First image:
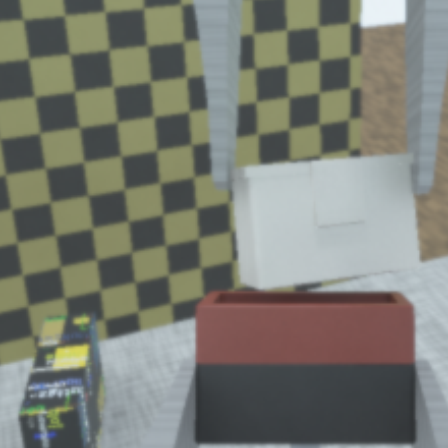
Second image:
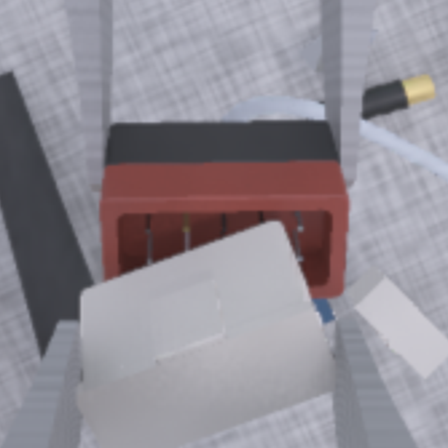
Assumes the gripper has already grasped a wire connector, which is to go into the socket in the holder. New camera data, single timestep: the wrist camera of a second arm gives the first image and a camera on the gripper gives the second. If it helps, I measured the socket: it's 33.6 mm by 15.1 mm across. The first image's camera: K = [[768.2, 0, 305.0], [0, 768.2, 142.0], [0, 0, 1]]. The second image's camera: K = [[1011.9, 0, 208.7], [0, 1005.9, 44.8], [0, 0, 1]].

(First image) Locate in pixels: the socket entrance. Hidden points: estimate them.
(305, 297)

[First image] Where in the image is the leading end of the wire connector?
(330, 275)

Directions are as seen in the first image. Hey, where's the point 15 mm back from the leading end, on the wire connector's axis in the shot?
(323, 198)

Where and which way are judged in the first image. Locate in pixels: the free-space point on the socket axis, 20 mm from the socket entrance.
(305, 191)

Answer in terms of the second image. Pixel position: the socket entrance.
(224, 251)

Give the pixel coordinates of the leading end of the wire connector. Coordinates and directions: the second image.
(194, 288)

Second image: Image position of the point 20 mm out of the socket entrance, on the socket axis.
(230, 338)

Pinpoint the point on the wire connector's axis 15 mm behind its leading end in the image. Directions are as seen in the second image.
(205, 354)

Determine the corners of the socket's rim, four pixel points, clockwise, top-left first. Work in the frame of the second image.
(116, 213), (333, 209), (328, 287), (120, 290)

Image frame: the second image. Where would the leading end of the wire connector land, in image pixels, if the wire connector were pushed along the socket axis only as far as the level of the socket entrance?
(194, 274)

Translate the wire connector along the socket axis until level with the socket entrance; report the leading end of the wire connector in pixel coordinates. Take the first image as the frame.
(330, 294)

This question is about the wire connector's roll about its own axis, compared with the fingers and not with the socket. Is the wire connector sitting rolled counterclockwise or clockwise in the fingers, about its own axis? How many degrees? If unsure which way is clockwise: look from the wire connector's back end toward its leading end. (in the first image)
20° counterclockwise

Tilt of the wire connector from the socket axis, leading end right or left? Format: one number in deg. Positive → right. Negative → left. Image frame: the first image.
5

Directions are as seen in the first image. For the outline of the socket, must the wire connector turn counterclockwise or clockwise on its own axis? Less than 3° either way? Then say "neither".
clockwise

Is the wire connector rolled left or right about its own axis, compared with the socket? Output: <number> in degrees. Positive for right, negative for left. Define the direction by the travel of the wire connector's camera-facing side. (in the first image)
20

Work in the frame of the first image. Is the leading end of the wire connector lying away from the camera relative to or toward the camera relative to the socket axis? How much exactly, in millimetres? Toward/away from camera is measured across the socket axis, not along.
4.5 mm away

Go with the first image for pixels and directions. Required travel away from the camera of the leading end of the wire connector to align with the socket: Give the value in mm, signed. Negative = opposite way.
-4.5

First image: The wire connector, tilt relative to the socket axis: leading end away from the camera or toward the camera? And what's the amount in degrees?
1° away

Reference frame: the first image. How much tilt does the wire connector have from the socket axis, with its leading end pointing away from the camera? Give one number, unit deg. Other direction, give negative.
1

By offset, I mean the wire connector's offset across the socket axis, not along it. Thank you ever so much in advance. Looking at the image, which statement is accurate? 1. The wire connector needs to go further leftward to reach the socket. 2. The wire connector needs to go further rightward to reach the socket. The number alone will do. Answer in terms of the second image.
2

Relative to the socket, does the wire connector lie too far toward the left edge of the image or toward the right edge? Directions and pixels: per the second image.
It lies too far toward the left edge.
